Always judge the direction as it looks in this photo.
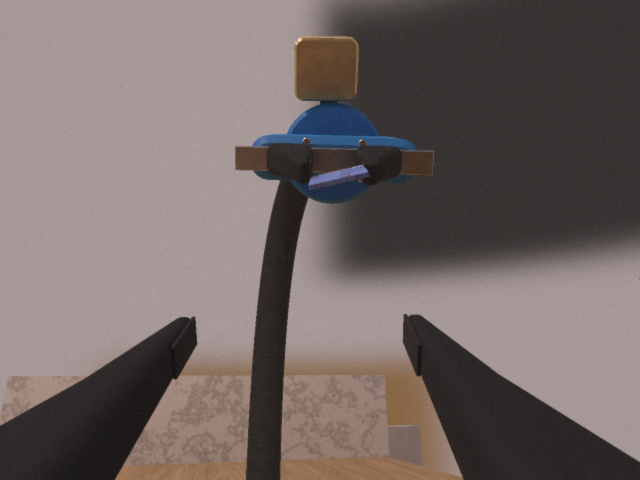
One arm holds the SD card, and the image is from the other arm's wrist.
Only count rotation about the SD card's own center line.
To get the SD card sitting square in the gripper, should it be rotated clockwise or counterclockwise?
Clockwise
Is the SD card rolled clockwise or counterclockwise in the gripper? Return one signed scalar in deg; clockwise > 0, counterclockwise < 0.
-14
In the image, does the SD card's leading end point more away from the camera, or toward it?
Toward
